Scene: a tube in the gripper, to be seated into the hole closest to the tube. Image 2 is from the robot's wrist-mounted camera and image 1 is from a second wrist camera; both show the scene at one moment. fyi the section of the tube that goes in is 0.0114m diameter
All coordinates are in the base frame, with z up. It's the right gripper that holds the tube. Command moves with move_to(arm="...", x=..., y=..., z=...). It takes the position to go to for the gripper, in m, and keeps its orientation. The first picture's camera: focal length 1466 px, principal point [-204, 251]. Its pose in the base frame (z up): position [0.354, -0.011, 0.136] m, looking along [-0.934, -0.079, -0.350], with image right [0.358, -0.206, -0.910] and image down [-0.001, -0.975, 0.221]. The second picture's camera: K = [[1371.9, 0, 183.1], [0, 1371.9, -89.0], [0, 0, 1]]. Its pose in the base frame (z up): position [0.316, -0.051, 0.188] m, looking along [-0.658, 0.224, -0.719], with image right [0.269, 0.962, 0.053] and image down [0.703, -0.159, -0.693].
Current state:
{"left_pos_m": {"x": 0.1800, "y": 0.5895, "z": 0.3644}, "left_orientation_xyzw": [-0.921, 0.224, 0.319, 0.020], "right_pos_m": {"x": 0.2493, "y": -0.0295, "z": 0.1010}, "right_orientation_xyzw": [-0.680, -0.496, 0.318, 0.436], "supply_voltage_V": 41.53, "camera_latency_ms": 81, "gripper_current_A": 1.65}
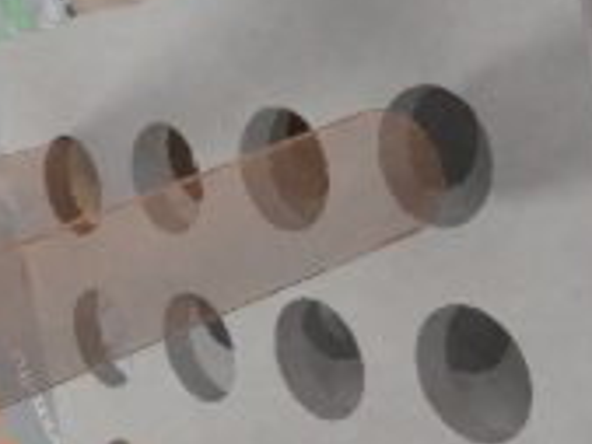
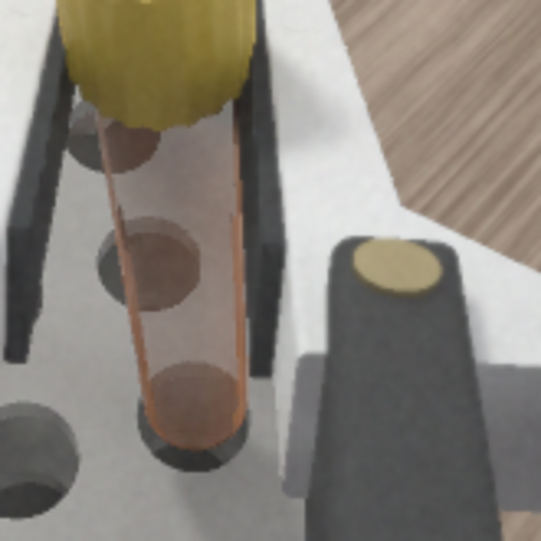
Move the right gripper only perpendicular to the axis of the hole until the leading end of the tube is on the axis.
move_to(arm="right", x=0.2488, y=-0.0293, z=0.1010)

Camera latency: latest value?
81 ms

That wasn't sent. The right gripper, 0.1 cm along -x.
move_to(arm="right", x=0.2483, y=-0.0295, z=0.1010)
